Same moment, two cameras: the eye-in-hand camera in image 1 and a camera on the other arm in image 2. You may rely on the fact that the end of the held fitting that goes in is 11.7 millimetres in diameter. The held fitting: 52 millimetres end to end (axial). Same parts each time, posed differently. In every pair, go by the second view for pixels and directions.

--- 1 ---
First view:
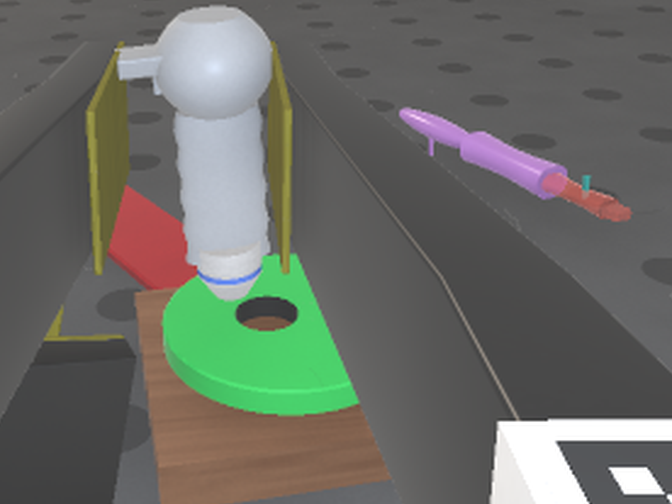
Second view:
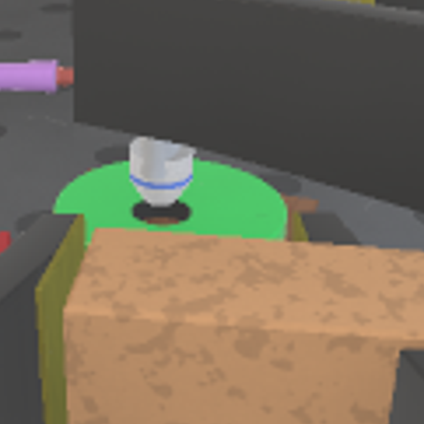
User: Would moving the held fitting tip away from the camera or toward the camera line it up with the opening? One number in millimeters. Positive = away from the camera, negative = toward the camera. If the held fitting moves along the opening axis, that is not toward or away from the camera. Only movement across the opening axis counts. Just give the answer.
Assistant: 6.9
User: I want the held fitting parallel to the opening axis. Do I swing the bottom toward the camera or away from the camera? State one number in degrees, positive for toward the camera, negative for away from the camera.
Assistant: 3
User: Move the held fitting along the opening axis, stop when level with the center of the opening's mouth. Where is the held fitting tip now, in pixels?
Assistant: (159, 227)
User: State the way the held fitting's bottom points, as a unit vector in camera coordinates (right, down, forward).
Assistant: [-0.06, 0.84, 0.54]

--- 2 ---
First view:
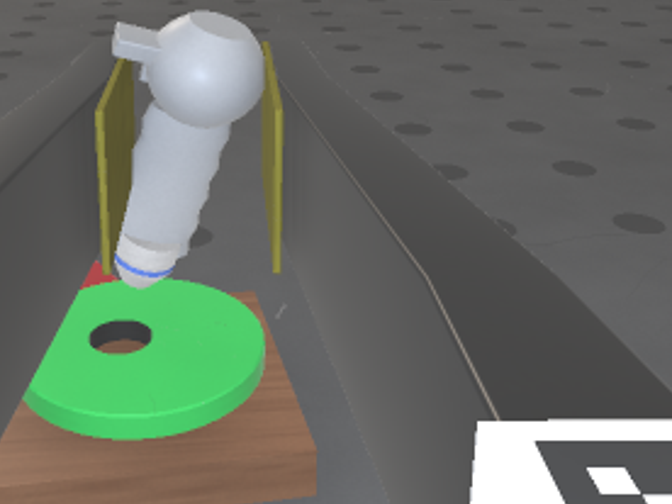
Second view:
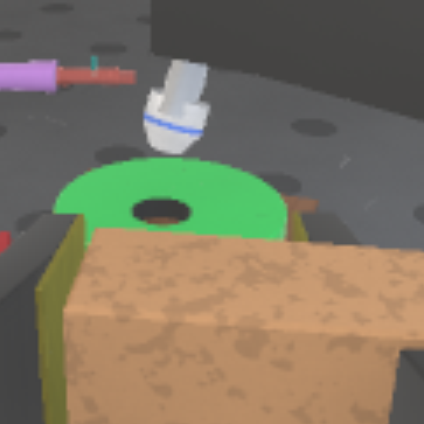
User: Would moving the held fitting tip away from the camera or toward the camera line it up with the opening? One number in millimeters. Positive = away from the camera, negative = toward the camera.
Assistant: -3.3
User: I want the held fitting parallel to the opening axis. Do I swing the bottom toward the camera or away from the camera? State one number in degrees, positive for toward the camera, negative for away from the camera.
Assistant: -13
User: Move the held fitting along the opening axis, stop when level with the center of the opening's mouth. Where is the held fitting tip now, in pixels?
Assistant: (164, 203)
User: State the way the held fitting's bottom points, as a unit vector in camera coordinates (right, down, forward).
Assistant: [-0.28, 0.92, 0.26]
